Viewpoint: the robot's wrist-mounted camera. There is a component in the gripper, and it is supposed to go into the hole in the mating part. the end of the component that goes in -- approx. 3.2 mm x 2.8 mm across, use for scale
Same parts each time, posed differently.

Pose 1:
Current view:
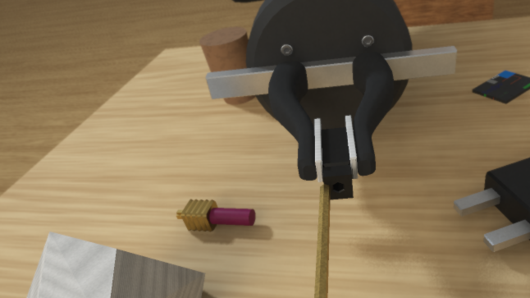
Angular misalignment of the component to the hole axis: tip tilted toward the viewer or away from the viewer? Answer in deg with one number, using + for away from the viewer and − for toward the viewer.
0
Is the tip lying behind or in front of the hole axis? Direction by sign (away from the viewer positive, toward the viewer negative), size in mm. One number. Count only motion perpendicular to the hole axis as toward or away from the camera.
-0.5
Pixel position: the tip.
[325, 187]
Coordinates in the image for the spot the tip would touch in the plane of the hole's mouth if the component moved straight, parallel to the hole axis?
[325, 187]

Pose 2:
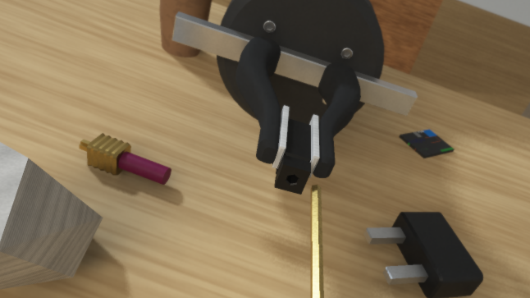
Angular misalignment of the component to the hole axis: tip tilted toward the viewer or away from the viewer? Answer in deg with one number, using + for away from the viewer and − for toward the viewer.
0
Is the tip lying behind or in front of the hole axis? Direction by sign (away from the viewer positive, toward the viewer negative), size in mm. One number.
2.6
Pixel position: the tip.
[315, 187]
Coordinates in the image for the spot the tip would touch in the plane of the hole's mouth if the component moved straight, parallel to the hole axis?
[315, 187]

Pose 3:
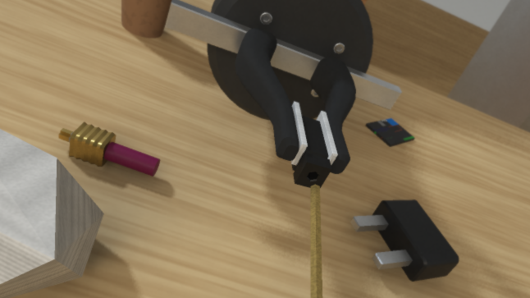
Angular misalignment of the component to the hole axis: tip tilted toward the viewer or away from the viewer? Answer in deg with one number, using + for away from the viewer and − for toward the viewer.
4
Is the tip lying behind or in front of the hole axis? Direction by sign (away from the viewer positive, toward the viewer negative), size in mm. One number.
0.1
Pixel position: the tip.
[315, 187]
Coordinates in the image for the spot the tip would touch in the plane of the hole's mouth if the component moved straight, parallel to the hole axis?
[313, 176]

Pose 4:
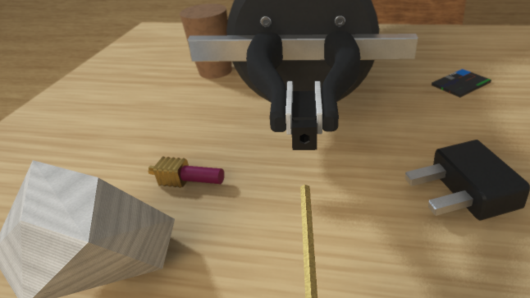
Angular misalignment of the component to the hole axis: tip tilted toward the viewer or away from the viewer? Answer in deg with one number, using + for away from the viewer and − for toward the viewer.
0
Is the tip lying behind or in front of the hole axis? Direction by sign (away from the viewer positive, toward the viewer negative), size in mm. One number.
1.7
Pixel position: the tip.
[305, 188]
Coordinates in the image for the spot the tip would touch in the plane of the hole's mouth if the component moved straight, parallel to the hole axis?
[304, 143]

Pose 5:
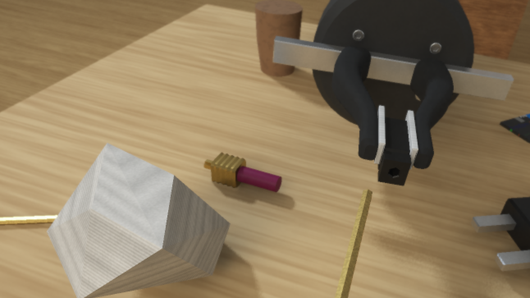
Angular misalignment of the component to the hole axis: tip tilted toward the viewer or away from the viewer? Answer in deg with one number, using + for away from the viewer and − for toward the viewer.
1
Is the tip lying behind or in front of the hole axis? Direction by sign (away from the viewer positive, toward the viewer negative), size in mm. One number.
-1.4
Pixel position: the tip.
[367, 192]
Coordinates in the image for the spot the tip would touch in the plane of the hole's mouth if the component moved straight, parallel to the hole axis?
[368, 169]

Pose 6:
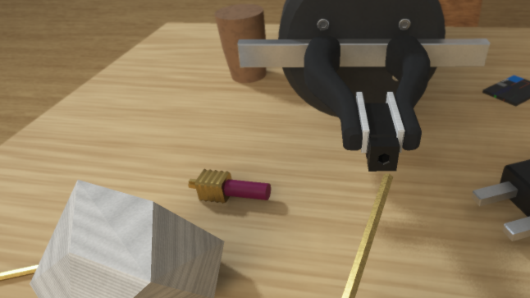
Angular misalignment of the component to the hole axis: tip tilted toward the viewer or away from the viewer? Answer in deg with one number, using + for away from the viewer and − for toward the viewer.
-2
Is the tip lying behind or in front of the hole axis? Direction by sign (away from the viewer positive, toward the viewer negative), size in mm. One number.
-0.1
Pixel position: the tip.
[388, 176]
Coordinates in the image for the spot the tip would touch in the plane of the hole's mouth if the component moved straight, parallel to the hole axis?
[384, 158]

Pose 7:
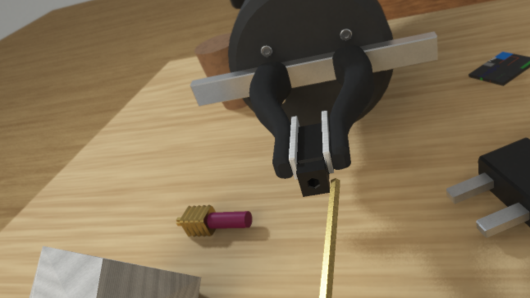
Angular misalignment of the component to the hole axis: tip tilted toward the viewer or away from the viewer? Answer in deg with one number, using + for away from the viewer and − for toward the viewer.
-3
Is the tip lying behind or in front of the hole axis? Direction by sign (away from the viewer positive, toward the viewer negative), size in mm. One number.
-1.4
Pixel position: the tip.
[335, 181]
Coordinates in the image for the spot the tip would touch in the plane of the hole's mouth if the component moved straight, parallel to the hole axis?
[335, 178]

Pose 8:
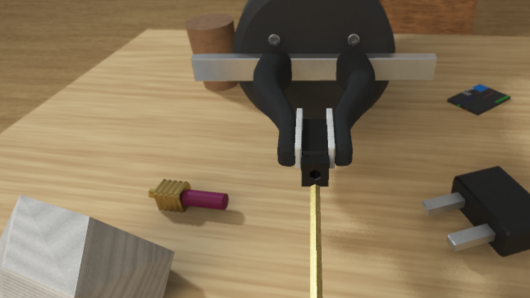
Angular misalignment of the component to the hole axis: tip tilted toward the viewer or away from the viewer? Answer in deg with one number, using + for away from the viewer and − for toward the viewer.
0
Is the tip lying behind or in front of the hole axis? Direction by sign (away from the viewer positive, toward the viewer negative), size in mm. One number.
0.0
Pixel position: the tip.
[315, 187]
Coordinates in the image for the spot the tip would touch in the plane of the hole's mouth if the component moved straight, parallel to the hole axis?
[315, 175]
